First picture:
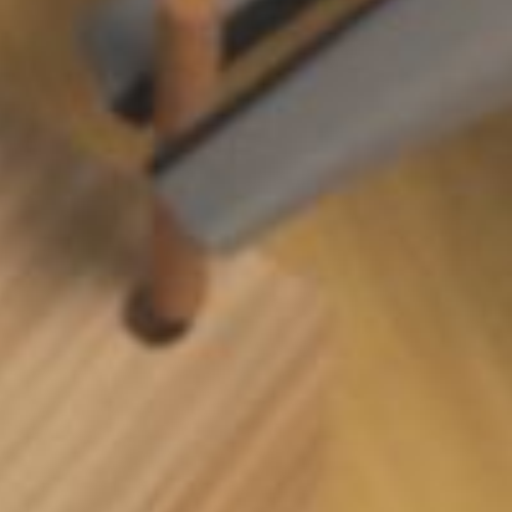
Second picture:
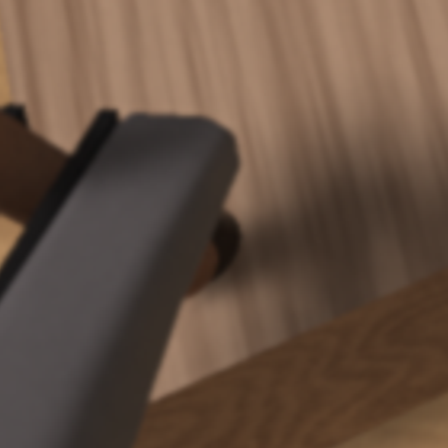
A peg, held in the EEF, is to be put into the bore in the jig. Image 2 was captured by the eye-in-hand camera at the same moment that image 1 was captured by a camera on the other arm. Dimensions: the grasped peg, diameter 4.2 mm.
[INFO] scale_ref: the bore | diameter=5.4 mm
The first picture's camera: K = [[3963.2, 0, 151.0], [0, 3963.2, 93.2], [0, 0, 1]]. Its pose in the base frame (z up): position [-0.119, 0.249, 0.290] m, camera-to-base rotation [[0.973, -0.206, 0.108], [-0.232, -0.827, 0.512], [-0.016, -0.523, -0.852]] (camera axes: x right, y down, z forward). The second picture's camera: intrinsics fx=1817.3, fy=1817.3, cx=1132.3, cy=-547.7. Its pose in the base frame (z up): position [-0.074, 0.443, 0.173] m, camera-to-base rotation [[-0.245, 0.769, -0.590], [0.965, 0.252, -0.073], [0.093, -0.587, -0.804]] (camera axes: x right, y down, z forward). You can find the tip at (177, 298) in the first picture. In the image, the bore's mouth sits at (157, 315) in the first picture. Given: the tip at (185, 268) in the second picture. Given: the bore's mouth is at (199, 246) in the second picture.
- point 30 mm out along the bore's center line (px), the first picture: (150, 103)
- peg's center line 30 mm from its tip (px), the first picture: (186, 78)
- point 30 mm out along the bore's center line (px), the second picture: (29, 120)
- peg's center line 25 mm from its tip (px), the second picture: (37, 184)
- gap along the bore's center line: 1 mm
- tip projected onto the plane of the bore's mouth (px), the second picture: (191, 272)
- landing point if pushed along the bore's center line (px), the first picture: (178, 306)
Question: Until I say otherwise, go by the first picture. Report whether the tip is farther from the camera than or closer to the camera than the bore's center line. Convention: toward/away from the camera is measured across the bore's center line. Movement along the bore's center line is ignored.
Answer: farther
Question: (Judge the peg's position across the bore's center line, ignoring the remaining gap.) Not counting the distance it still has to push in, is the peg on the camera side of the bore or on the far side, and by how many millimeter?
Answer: On the far side, 1 mm.
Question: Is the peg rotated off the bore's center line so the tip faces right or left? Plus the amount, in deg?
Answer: left, 2°
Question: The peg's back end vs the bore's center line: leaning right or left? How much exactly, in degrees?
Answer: right, 2°
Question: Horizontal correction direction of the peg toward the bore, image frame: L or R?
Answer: L
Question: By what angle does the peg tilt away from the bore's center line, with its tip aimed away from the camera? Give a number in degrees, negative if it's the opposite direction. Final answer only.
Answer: -1
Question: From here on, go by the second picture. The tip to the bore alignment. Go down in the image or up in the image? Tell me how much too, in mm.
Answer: up, 2 mm
